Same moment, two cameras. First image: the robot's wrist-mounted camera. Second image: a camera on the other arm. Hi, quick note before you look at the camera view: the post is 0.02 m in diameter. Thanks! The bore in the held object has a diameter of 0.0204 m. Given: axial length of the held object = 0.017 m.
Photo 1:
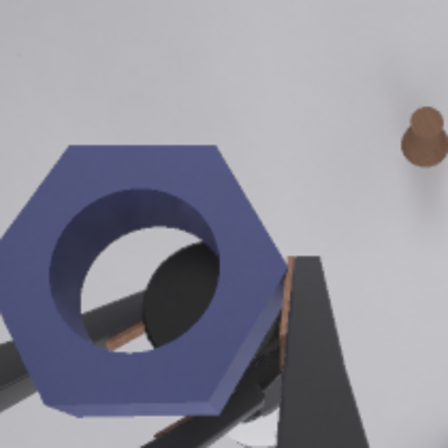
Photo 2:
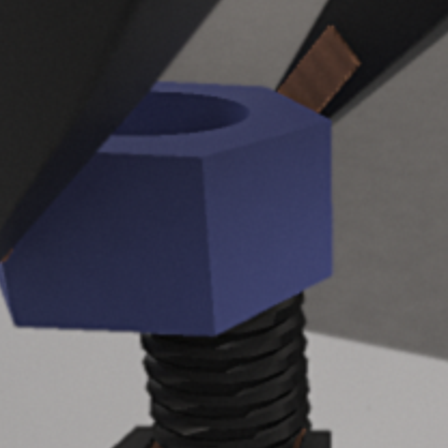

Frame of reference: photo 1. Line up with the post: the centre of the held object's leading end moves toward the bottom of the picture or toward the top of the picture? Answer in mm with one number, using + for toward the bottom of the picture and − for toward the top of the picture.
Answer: 0.8
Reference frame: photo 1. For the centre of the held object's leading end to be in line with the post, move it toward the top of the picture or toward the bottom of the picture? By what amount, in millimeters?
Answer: 0.8 mm down
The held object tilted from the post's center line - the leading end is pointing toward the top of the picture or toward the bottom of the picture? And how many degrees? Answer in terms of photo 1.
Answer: 0.1° down
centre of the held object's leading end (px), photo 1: (155, 297)
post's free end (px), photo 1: (210, 305)
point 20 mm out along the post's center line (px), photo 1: (190, 271)
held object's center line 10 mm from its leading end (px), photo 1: (144, 281)
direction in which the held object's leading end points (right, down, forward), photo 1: [-0.07, 0.34, 0.94]
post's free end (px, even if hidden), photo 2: (217, 258)
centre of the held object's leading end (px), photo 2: (162, 269)
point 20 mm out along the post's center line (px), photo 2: (200, 80)
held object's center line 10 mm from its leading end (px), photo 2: (153, 180)
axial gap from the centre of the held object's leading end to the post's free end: 0.9 mm
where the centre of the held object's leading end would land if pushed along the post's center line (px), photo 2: (163, 277)
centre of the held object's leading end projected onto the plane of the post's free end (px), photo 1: (156, 298)
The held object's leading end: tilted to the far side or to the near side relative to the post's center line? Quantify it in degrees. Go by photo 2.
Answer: 1.3° to the near side
